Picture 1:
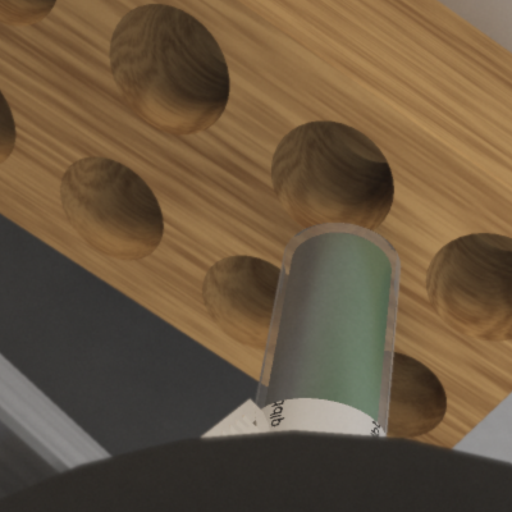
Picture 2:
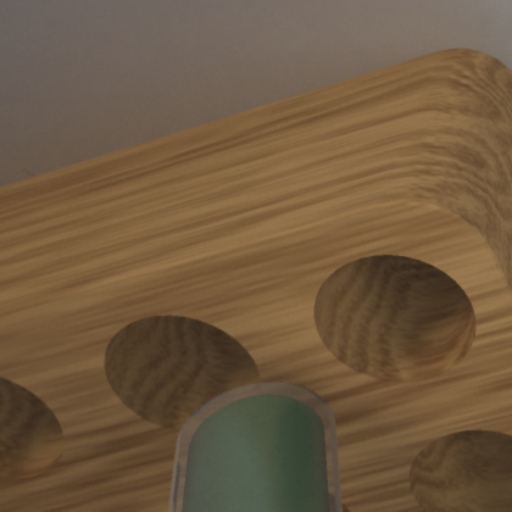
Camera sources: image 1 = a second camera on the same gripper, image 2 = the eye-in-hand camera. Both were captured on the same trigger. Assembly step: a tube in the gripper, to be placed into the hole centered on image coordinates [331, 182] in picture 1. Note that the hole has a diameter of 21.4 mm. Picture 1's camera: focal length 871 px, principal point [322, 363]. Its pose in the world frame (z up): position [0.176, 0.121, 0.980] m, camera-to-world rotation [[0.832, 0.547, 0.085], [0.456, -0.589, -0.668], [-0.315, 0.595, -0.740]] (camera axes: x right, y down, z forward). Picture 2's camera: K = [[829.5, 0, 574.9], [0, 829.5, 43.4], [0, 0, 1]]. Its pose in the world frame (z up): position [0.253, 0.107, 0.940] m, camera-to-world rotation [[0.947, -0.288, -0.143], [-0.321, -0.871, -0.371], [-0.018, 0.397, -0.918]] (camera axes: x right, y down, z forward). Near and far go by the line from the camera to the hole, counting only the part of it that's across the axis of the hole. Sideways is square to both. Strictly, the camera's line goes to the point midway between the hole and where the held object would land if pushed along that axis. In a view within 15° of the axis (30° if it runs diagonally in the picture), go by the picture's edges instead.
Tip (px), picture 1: [342, 260]
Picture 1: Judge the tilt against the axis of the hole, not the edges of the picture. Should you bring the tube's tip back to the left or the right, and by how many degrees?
The right, 17°
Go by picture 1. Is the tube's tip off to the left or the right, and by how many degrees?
The left, 17°
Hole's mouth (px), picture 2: [183, 376]
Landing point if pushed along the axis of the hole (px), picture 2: [269, 408]
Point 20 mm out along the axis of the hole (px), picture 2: [104, 509]
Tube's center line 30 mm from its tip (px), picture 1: [321, 409]
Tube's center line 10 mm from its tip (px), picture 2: [257, 498]
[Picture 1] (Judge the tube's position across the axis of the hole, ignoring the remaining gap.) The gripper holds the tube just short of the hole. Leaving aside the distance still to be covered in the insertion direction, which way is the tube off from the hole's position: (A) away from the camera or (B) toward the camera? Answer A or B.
A
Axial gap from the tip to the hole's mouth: 4 mm
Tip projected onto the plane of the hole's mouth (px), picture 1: [349, 248]
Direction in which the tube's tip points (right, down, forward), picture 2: [-0.31, -0.41, 0.86]
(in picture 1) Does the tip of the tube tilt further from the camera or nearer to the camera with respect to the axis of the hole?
Nearer
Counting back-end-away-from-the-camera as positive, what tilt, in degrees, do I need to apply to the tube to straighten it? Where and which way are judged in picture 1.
-9 degrees
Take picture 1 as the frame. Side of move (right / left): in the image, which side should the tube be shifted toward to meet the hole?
Left
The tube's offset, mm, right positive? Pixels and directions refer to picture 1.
9 mm
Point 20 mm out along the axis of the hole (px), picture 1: [289, 242]
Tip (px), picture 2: [258, 432]
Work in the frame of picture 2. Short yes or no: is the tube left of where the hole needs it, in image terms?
No
